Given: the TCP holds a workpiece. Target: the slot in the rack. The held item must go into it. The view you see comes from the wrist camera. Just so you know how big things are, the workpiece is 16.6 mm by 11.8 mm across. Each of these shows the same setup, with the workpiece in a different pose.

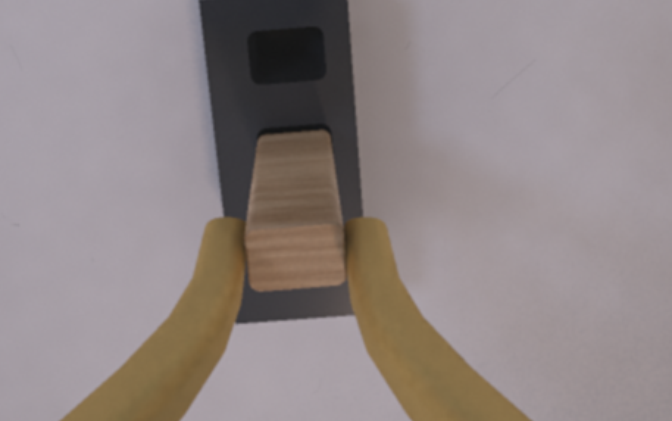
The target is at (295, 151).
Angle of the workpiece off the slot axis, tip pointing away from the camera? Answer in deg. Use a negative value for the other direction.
0.0

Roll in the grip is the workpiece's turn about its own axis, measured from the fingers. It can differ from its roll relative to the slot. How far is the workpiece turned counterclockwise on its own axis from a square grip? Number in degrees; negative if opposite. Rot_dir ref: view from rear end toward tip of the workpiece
4.9

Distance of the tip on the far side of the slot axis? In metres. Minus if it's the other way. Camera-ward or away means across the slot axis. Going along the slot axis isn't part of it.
-0.0002

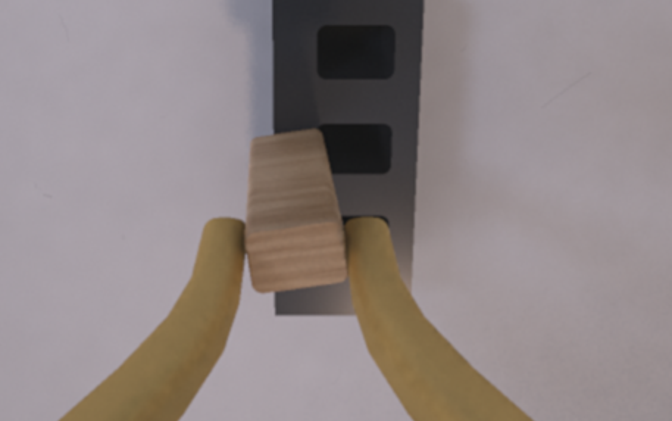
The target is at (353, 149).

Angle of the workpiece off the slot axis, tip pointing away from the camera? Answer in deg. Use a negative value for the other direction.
1.8

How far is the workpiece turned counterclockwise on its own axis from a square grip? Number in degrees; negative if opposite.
7.6

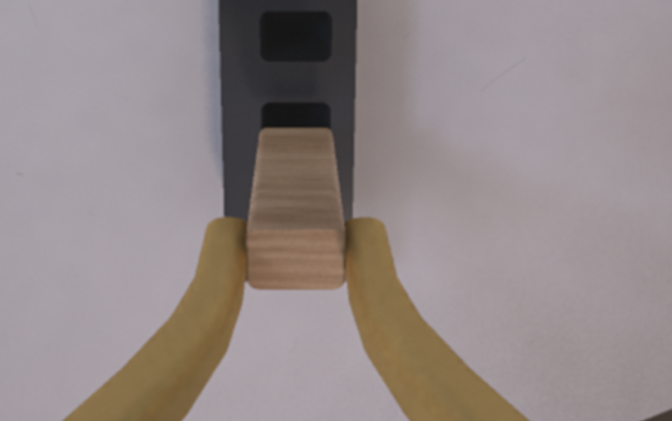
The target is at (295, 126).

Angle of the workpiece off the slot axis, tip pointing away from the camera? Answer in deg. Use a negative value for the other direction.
0.0

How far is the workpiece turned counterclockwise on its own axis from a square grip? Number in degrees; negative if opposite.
0.0

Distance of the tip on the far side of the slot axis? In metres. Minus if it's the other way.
0.0000

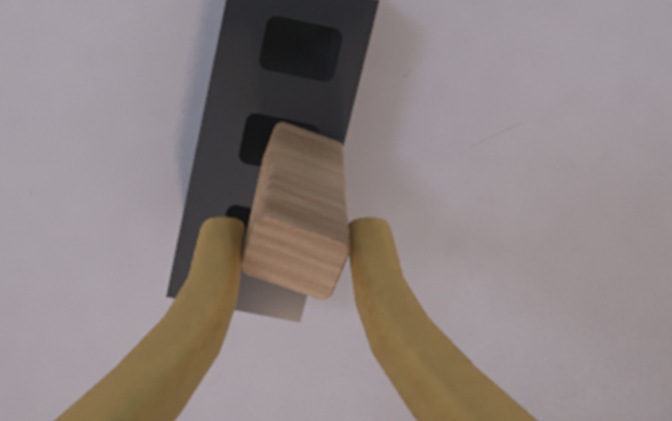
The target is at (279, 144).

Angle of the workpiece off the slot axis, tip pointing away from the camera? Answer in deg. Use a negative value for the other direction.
-1.1

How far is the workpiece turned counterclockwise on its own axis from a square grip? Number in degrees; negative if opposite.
-19.9

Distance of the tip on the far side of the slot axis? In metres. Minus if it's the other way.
0.0017

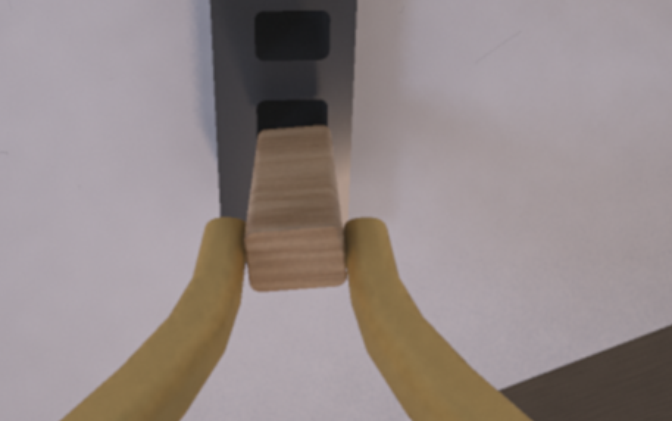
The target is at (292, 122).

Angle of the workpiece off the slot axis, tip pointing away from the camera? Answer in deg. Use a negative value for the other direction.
10.5

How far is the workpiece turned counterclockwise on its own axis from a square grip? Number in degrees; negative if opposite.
5.0

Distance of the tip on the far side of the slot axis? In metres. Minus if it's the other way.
0.0003

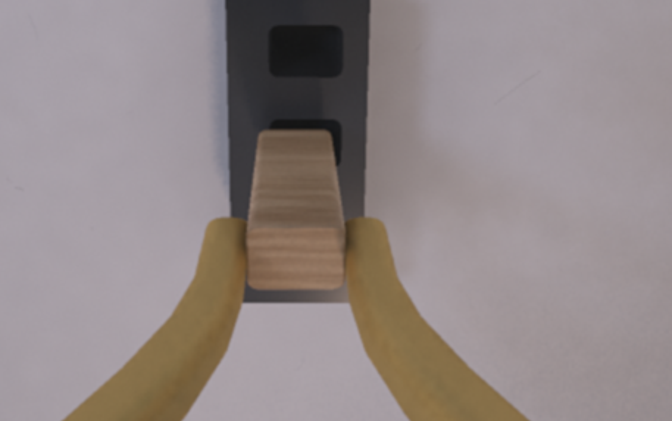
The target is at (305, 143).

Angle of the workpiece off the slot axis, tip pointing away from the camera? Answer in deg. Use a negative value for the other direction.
1.3

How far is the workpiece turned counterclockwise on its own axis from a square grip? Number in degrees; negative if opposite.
0.0

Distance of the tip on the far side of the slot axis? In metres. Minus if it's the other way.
-0.0013
